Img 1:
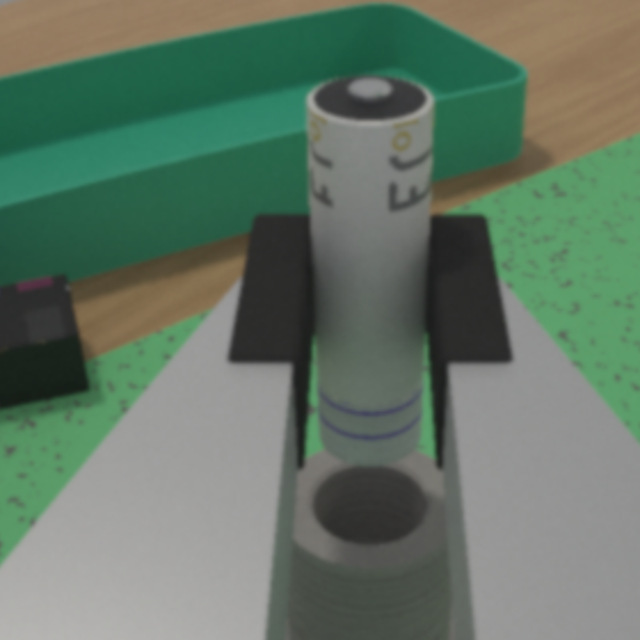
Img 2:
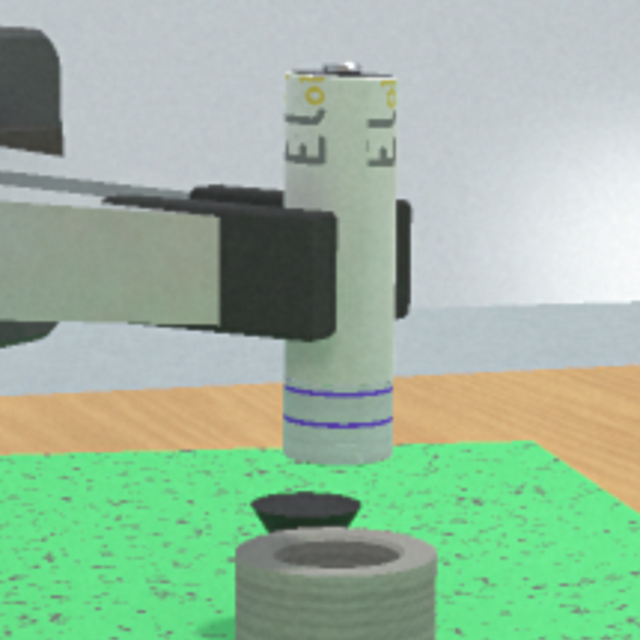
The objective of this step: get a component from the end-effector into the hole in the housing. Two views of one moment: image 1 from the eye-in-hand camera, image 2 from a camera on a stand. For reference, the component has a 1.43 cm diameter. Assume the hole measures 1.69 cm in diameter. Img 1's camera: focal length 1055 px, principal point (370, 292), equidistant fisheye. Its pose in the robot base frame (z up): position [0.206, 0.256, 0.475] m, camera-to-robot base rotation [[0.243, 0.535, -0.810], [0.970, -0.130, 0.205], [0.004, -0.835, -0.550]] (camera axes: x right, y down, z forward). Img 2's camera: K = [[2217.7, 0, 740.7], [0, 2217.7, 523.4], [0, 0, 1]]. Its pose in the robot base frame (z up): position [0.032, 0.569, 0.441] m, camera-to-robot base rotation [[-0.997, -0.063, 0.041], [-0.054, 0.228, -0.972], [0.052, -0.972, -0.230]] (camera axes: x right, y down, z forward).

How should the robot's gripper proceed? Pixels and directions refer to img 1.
It's lined up and straight, so slide it straight in.
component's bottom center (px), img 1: (370, 433)
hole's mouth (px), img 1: (369, 500)
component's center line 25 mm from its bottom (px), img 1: (370, 282)
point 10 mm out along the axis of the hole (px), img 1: (370, 449)
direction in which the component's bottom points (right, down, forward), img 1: [0.00, 0.83, 0.55]
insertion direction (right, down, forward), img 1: [0.00, 0.84, 0.55]
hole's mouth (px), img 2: (336, 551)
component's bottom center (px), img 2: (337, 456)
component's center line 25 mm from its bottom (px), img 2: (339, 268)
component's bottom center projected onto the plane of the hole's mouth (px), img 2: (336, 551)
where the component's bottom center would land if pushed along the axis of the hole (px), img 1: (369, 500)
